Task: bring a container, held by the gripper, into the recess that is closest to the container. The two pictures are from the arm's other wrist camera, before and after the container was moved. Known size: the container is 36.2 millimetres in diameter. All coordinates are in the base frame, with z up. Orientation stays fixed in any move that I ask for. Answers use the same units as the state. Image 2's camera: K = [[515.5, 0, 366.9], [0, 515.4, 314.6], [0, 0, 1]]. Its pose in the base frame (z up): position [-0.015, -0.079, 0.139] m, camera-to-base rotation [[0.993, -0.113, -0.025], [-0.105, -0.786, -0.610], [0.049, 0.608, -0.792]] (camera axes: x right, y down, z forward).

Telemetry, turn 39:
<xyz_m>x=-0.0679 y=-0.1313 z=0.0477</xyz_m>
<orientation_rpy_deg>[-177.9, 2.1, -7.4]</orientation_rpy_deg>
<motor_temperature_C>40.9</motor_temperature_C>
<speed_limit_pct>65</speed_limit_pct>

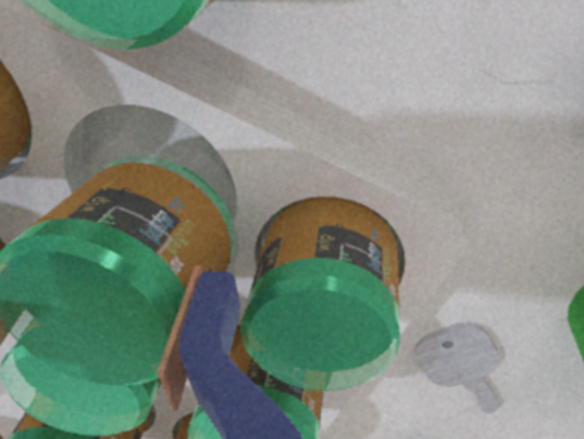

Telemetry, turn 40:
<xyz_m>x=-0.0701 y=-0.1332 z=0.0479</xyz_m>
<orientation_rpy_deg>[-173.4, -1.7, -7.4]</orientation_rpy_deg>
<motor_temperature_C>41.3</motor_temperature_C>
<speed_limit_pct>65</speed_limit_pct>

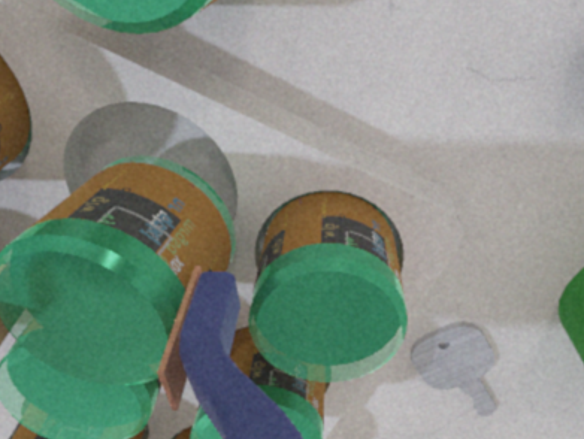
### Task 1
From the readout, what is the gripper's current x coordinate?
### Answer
-0.0701 m
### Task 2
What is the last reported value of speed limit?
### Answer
65%
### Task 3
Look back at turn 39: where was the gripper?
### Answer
x=-0.0679 y=-0.1313 z=0.0477
